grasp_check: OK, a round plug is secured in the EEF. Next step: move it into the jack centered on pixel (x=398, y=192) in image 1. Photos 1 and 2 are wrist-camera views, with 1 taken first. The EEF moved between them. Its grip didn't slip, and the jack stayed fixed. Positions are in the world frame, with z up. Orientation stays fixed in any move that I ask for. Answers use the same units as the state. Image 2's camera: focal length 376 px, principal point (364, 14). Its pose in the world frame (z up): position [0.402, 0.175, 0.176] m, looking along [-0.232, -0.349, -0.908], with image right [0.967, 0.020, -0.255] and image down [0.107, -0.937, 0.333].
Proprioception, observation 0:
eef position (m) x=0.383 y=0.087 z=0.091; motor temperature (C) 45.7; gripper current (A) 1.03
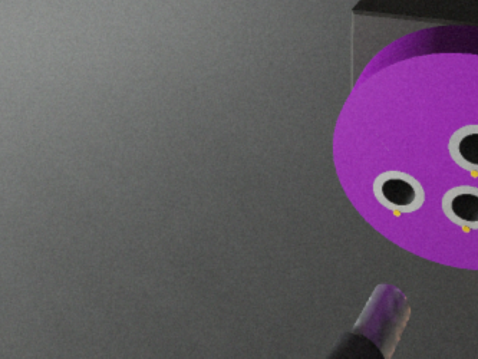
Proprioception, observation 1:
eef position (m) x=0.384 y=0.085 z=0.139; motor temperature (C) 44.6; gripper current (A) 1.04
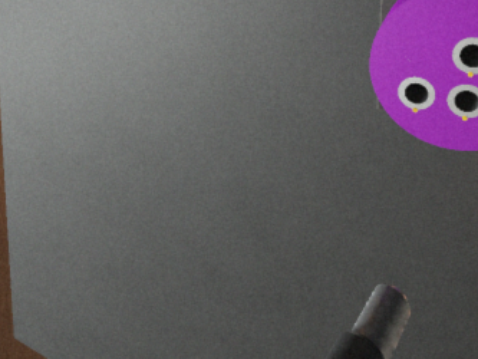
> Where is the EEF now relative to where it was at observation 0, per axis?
x=0.001 y=-0.002 z=0.048

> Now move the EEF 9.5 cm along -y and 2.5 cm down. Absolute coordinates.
x=0.384 y=-0.010 z=0.114
